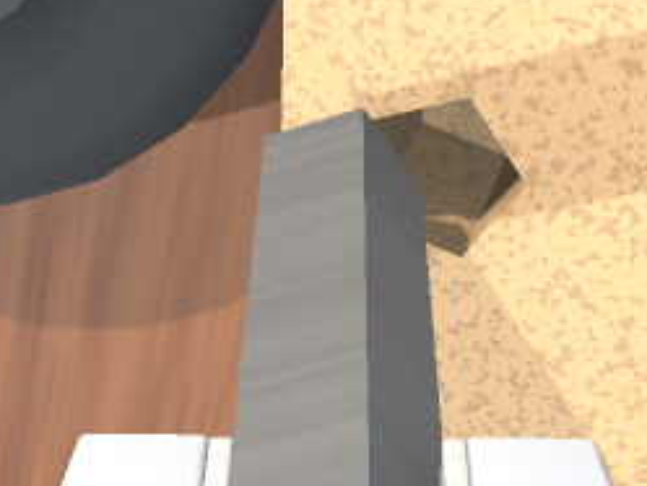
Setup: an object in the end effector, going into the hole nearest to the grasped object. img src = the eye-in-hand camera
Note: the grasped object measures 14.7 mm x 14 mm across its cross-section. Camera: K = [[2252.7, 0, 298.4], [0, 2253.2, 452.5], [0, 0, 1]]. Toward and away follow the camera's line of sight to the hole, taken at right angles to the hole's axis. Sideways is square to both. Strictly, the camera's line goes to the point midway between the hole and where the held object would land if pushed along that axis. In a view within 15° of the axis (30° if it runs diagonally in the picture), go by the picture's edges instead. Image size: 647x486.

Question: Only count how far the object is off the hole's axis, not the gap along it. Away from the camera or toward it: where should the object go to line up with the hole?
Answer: Toward it

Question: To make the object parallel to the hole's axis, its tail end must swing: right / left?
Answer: left

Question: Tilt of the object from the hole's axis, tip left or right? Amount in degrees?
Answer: 11° left

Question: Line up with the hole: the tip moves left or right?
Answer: right

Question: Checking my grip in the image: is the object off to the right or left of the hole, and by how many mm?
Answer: Left, 7.6 mm

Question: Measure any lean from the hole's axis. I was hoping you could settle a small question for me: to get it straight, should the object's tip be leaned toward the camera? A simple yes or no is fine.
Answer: Yes
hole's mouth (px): [438, 176]
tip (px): [334, 186]
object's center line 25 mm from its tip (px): [332, 294]
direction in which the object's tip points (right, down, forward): [0.02, -0.45, 0.89]
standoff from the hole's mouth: 3.4 mm
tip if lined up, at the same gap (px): [431, 189]
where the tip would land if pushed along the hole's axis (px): [342, 173]
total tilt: 12°
